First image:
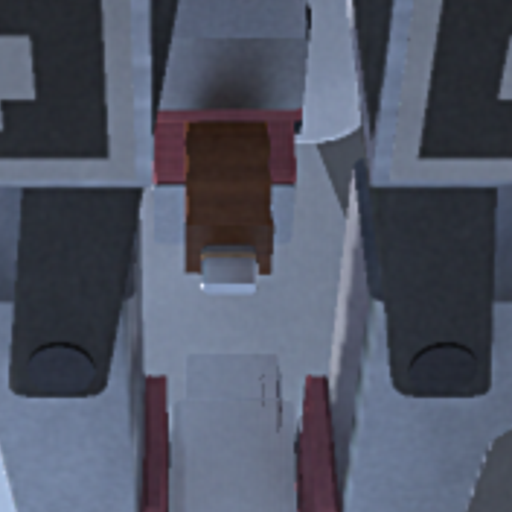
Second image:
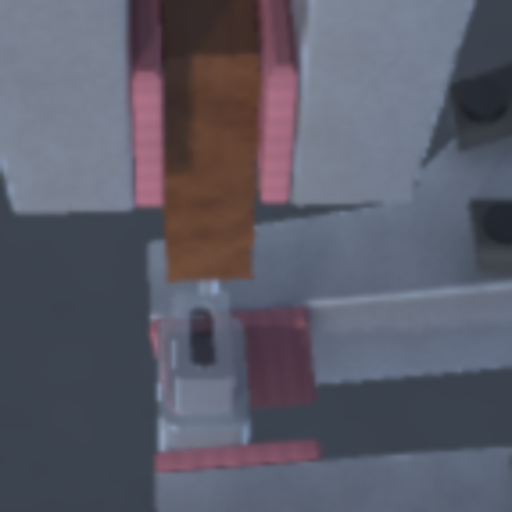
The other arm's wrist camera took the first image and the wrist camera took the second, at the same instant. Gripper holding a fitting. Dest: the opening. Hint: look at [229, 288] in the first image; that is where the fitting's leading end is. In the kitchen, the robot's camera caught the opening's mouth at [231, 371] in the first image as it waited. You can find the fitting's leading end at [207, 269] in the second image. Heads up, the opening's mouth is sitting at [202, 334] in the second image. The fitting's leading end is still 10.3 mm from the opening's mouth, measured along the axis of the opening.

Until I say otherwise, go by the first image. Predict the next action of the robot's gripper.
It's lined up and straight, so guide it straight in.
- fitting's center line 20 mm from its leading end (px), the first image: [226, 149]
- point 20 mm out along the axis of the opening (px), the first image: [227, 219]
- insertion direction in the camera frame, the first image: [0.00, 0.83, -0.55]
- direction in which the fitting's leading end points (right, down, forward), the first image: [0.00, 0.83, -0.56]
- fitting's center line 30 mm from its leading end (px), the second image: [208, 31]
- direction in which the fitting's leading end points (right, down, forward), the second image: [0.03, 0.62, 0.79]
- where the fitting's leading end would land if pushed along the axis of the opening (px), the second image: [206, 334]
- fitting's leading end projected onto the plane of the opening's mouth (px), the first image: [231, 369]
